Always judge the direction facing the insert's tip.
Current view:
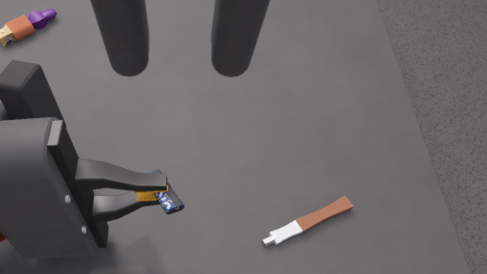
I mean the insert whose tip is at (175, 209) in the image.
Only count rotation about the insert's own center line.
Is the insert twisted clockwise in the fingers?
yes
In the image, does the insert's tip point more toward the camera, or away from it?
toward
